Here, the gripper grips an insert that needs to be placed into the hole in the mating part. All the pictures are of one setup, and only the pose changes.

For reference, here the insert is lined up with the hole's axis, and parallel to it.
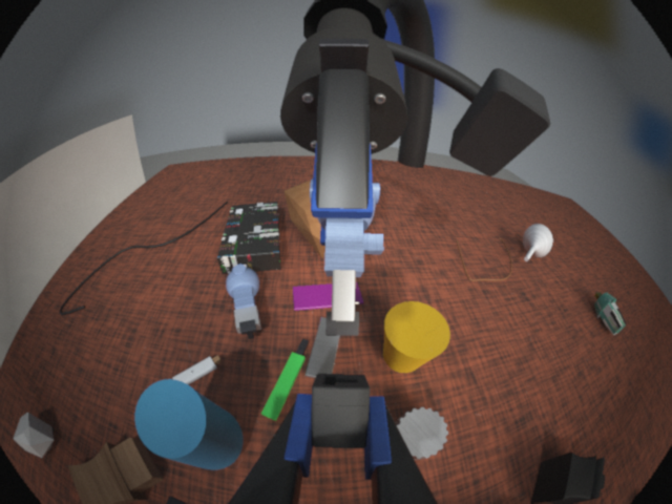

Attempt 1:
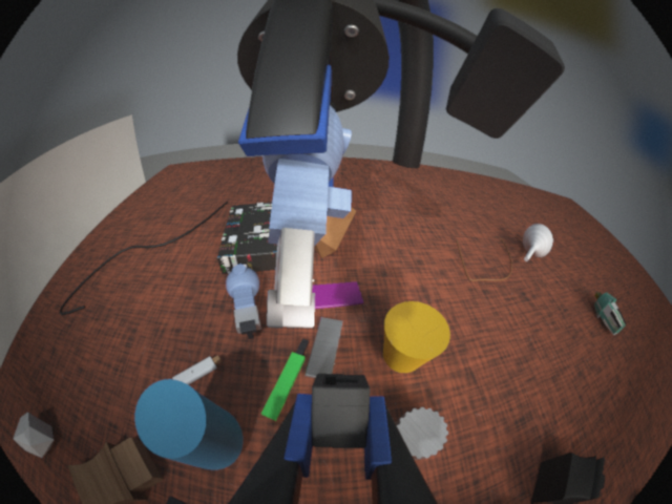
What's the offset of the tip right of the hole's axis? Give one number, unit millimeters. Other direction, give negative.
-15.5
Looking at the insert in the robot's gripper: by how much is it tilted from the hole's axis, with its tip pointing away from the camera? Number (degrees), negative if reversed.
2
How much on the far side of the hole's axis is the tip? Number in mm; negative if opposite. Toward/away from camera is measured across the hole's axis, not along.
-27.0
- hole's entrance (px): [341, 380]

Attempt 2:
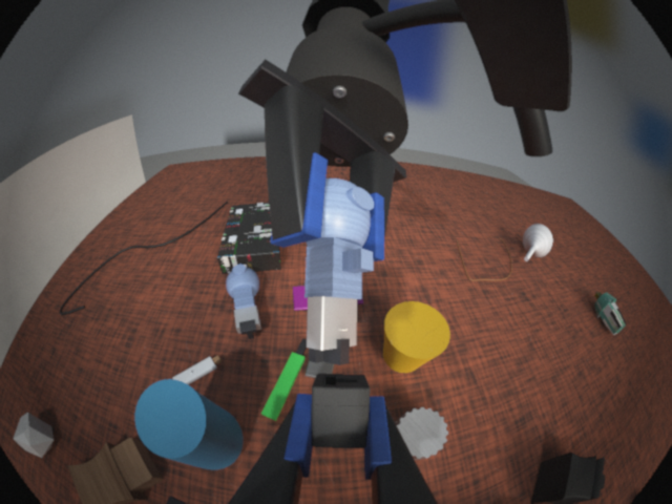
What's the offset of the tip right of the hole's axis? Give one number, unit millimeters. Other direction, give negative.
-3.3
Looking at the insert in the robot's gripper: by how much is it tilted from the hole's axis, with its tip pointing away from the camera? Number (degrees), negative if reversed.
0
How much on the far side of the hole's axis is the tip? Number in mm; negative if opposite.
-4.6
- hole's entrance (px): [341, 380]

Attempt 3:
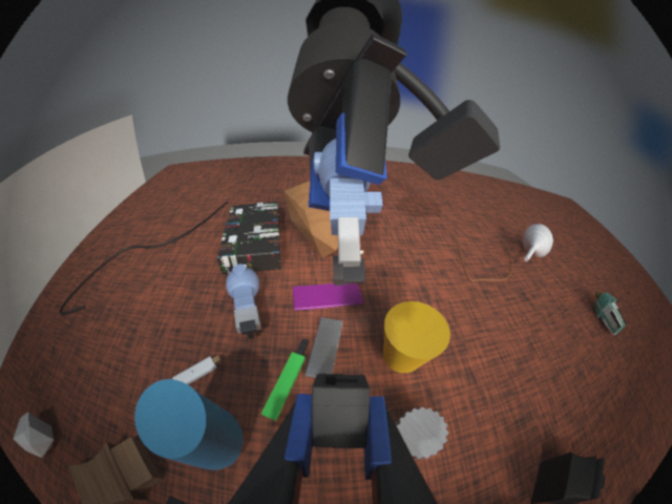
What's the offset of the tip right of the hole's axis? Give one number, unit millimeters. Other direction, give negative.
2.0
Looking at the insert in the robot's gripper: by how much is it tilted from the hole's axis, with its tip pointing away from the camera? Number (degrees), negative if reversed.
-6
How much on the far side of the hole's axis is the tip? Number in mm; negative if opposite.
0.0
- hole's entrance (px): [341, 380]

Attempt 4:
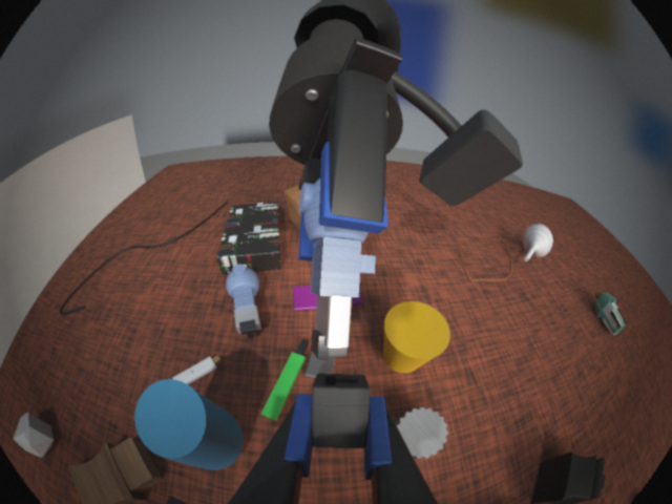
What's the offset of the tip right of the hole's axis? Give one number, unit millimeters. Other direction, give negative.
-4.4
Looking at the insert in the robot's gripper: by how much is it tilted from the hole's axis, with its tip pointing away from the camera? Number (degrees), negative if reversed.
7
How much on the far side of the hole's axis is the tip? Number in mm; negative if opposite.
0.3
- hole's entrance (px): [341, 380]

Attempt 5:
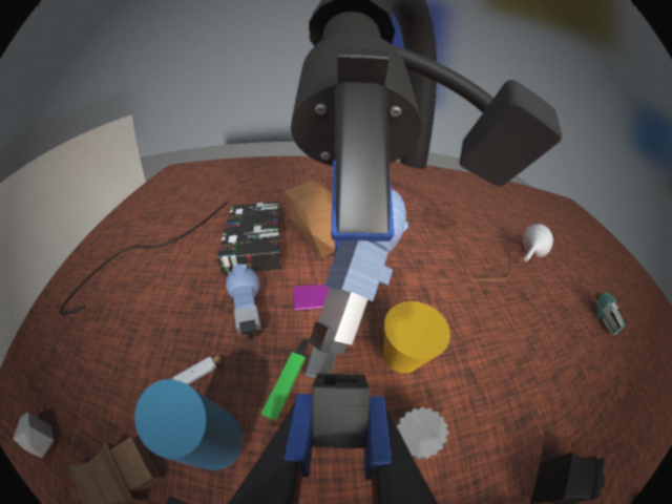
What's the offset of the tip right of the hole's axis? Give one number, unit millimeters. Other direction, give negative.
-5.2
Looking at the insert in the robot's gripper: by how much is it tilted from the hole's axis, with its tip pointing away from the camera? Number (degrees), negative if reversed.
1
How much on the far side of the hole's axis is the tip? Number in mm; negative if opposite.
0.9
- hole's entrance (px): [341, 380]

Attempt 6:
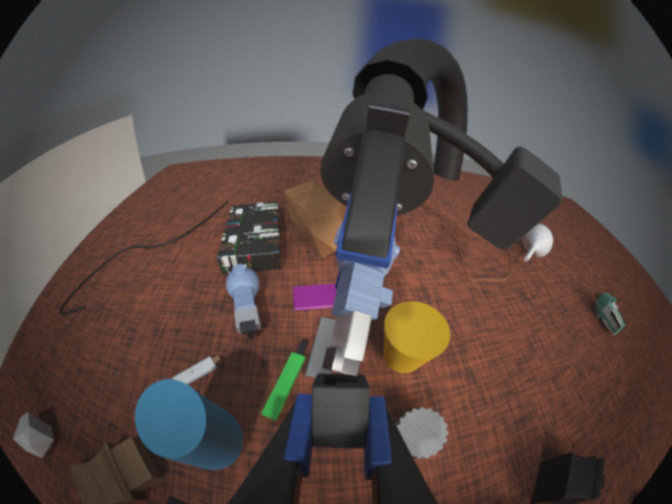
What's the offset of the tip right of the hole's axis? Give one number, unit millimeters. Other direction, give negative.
-0.3
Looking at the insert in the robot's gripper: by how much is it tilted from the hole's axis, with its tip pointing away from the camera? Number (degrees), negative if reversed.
-14
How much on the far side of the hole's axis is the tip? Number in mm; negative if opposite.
1.5
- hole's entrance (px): [341, 380]
